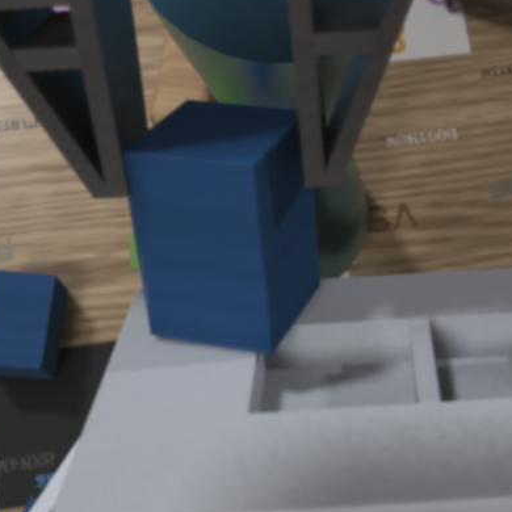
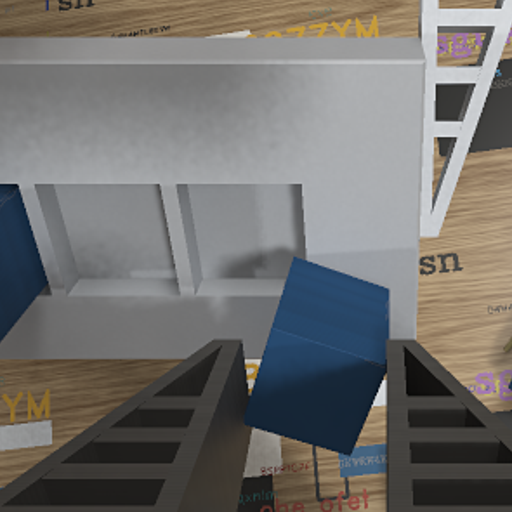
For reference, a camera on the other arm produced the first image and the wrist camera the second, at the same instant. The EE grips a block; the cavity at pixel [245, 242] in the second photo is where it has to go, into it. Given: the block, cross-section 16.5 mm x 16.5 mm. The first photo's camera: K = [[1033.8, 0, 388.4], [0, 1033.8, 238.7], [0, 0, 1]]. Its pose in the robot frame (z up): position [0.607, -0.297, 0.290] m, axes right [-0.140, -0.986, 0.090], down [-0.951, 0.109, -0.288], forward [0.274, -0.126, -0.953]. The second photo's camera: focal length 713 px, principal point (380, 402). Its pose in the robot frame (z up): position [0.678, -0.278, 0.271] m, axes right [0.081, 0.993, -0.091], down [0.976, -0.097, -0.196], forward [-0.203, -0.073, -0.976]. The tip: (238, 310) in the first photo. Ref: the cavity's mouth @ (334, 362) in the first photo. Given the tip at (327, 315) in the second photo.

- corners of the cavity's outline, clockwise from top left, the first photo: (260, 327), (409, 318), (418, 403), (247, 413)
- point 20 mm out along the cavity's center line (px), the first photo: (321, 209)
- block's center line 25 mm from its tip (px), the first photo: (217, 132)
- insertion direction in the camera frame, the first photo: [0.05, 0.90, 0.43]
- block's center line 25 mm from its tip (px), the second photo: (313, 394)
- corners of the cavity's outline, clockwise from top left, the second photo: (175, 184), (301, 184), (309, 296), (195, 296)
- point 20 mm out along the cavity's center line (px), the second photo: (223, 304)
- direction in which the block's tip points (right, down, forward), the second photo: [0.02, -0.54, 0.84]
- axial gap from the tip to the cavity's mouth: 1 mm
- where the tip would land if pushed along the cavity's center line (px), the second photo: (327, 312)
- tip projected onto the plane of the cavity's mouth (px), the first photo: (239, 316)

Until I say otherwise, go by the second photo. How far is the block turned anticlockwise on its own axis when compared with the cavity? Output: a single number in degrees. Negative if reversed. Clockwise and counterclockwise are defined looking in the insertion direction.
-20

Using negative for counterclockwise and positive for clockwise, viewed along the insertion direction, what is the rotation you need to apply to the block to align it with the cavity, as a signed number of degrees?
-20°

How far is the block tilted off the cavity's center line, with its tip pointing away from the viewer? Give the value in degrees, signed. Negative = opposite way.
3

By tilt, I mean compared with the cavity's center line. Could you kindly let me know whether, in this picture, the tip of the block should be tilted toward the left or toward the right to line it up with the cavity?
The tip should be tilted toward the left.

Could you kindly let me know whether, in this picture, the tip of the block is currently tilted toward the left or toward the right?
The tip is tilted toward the right.

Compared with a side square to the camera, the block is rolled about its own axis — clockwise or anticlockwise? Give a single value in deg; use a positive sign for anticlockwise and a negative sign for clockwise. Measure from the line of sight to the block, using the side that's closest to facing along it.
-9

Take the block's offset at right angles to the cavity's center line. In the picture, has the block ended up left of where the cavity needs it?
No

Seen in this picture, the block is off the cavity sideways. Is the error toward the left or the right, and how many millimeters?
Toward the right, 15 mm

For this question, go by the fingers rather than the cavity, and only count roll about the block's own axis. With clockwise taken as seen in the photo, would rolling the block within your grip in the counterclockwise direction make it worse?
No

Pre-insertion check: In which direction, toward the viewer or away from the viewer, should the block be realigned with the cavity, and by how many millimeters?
Toward the viewer, 9 mm

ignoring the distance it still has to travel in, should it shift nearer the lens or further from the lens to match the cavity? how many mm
nearer the lens, 9 mm

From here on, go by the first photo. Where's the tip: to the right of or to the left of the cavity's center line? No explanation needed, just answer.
left

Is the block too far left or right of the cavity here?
left
